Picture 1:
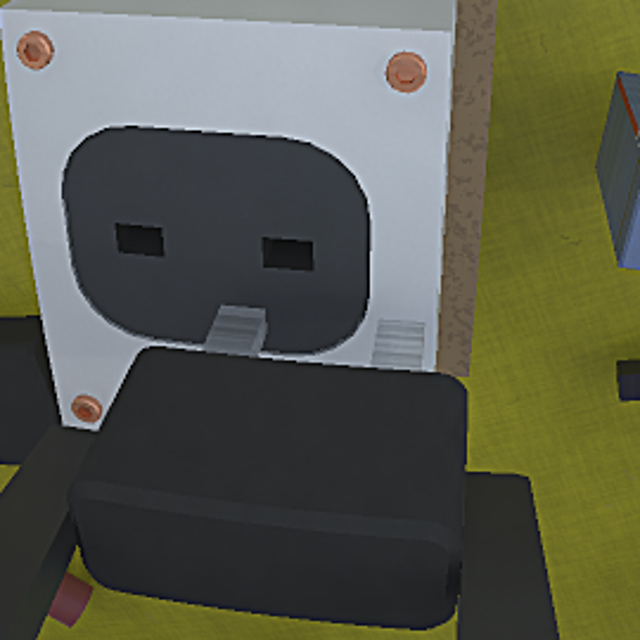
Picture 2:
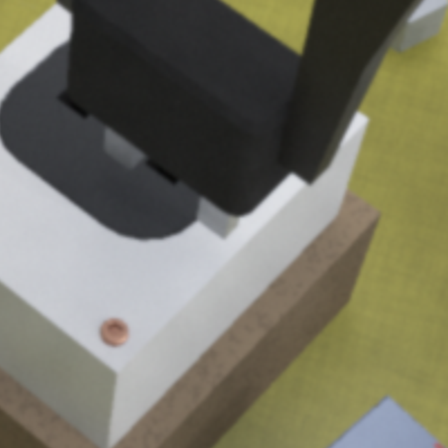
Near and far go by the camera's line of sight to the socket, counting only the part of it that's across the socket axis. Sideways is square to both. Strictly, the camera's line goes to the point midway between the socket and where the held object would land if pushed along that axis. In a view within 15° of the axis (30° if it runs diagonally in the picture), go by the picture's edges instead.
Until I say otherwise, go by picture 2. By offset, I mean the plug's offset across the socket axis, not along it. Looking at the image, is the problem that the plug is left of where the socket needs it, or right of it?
It's right of it.

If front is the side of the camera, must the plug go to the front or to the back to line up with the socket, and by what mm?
To the back, 15.3 mm.

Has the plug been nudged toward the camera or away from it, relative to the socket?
Toward it

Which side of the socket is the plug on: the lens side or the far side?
the lens side
